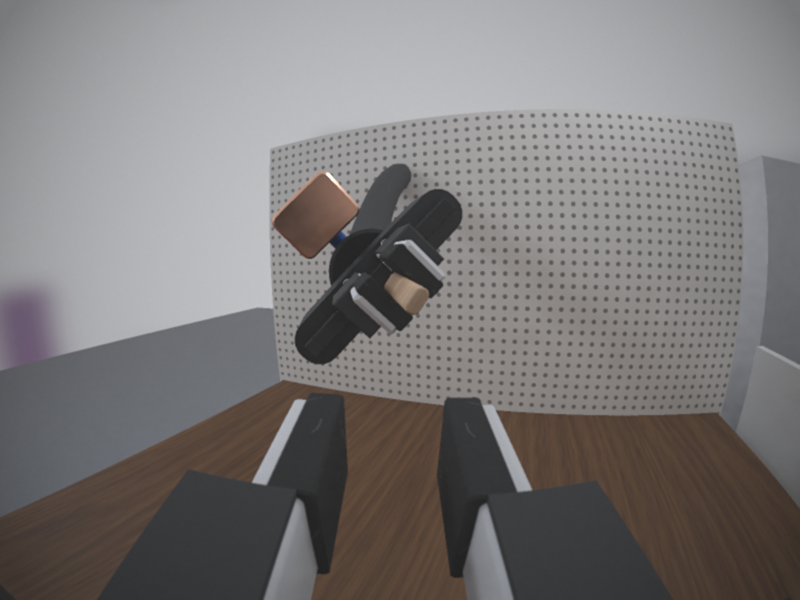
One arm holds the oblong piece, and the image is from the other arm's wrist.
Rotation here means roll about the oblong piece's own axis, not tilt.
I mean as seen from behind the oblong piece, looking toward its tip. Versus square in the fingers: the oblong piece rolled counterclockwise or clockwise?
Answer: Clockwise
